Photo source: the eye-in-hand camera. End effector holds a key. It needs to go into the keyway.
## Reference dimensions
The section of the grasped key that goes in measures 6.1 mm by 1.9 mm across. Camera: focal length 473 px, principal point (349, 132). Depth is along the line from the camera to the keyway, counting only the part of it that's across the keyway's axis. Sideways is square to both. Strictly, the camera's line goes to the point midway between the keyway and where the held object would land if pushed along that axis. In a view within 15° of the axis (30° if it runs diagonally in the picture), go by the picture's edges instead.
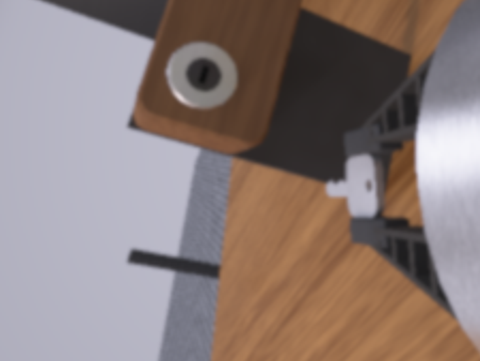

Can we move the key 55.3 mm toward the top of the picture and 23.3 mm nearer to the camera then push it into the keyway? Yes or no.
No. Roll the key 17° clockwise, as seen from its rear end. Then make that move, and push it straight in.
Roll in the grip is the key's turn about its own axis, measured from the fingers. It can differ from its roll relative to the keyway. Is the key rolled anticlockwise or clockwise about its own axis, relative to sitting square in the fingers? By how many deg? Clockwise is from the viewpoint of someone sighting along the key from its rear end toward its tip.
Hard to tell from this view: probably between 17° clockwise and 12° anticlockwise. I'd look again from closer, or from another side.
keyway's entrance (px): (204, 74)
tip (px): (328, 188)
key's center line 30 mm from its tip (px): (366, 185)
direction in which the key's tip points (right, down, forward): [-0.44, 0.13, 0.89]
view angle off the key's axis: 24°
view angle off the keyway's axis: 17°
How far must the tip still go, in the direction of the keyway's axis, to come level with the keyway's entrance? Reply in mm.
Unclear from this far: roughly 0 to 10 mm. A closer look would settle it.
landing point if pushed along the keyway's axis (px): (324, 188)
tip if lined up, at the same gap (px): (205, 72)
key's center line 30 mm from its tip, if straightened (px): (366, 186)
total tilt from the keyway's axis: 0°
